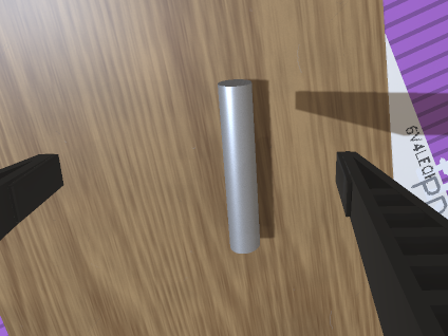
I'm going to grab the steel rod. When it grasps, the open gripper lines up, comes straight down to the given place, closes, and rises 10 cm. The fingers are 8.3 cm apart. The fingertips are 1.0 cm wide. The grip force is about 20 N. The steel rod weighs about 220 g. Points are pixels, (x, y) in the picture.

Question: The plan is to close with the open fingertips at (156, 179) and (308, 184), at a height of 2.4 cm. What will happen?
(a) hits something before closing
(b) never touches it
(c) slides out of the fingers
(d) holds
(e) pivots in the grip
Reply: b
